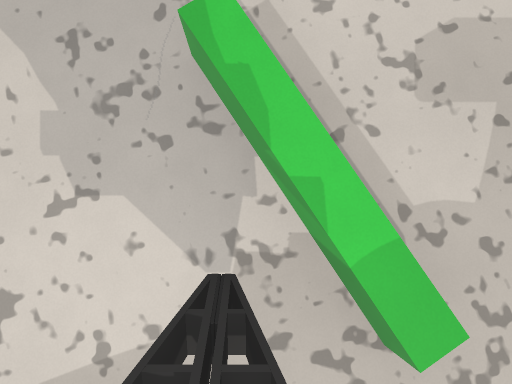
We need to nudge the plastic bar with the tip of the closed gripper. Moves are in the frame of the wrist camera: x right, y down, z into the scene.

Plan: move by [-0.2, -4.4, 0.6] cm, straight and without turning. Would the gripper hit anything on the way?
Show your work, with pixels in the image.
Path of the gripper's tip: [221, 291] to [217, 163]
Height above the table: 1.5 cm to 1.5 cm
Nothing is in the way.
Answer: No.
